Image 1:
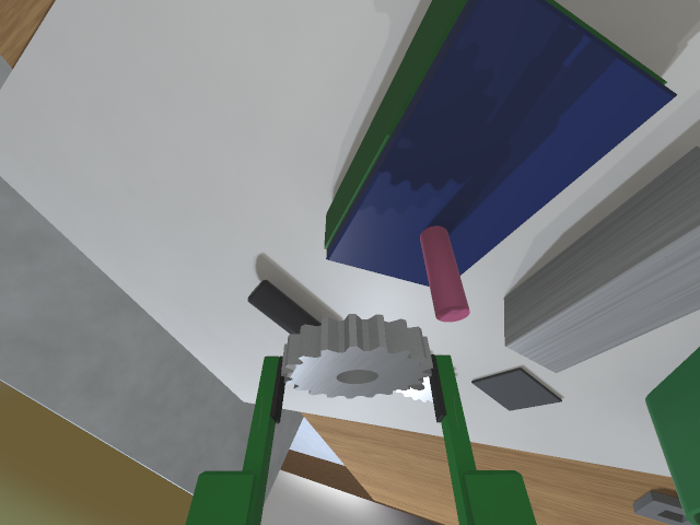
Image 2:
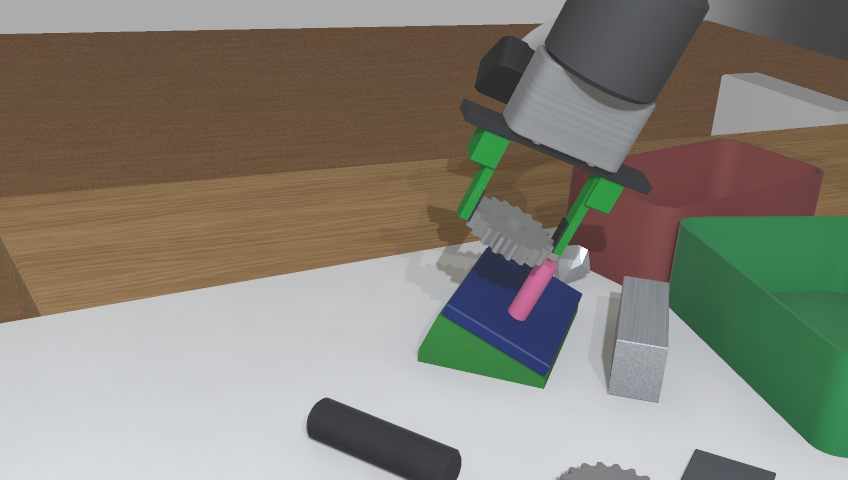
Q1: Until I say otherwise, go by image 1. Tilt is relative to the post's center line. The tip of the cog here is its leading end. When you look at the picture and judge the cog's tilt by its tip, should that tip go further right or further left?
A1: The tip should go further right.
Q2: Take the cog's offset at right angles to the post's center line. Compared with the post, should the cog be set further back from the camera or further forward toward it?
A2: Further forward
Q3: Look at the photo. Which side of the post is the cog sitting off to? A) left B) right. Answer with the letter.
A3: A
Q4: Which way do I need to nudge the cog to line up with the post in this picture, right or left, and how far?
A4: Right, 37 mm
